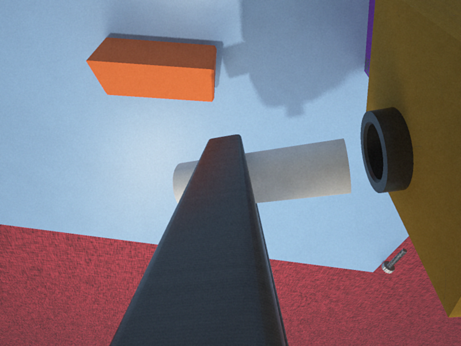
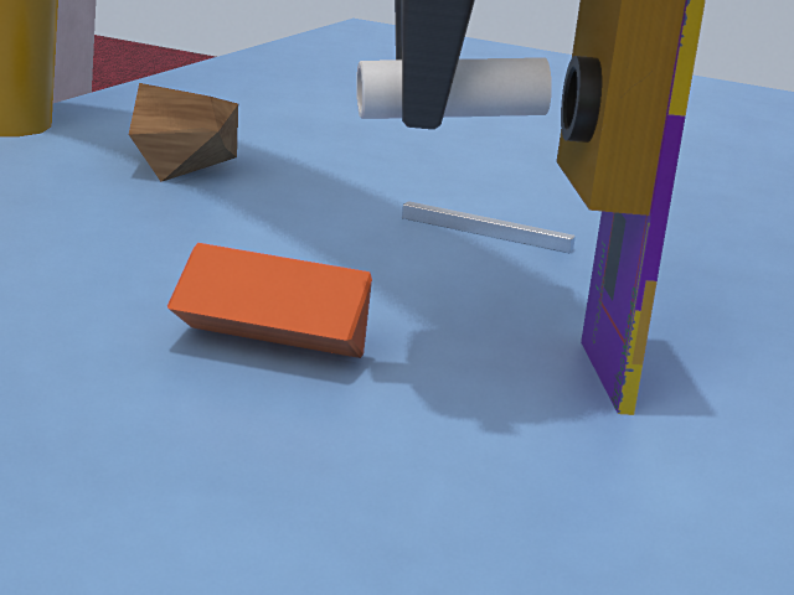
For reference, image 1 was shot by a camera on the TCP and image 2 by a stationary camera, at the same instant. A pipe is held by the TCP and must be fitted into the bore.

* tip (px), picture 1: [346, 165]
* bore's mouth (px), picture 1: [372, 152]
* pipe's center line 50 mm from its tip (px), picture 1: [208, 183]
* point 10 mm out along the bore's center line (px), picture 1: [341, 156]
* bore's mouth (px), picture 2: [570, 98]
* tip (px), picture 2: [544, 86]
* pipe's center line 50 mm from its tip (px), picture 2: [392, 89]
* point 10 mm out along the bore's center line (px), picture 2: [540, 95]
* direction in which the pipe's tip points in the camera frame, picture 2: [0.99, -0.04, 0.14]
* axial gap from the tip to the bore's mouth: 9.1 mm
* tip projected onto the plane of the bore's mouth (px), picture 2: [572, 89]
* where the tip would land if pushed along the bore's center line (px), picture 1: [375, 161]

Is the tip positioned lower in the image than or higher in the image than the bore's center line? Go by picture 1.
lower

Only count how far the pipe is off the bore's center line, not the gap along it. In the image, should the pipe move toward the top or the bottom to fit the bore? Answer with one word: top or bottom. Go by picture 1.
top

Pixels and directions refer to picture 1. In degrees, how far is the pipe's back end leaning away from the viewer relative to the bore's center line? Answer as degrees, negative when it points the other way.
7

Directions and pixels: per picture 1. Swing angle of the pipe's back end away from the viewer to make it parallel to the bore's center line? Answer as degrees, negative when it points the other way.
-7

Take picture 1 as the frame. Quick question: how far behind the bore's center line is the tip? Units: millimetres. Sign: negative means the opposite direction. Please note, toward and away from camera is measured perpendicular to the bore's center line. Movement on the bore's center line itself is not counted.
-1.5
